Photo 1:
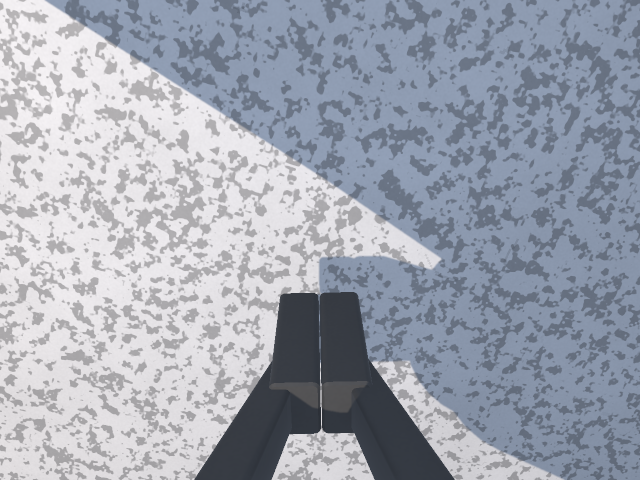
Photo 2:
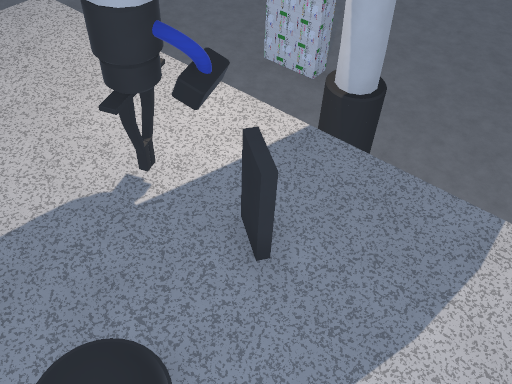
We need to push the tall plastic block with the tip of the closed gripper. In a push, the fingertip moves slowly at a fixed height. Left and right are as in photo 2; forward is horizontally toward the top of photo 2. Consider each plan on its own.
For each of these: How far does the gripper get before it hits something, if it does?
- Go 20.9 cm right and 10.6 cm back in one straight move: About 11.5 cm
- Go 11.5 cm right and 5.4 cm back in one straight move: About 11.3 cm
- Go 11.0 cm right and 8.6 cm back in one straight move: About 12.2 cm
